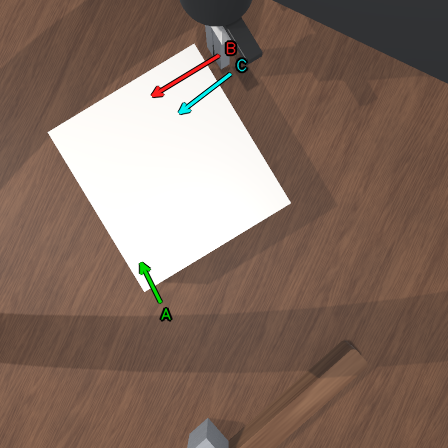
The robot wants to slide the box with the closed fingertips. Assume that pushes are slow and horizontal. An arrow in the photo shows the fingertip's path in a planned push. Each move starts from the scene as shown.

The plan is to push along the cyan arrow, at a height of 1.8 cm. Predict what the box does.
It slides, and turns counterclockwise by about 10° (seen from above).

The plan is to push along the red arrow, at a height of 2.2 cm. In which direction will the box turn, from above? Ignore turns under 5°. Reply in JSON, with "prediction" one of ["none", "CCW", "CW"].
{"prediction": "CCW"}
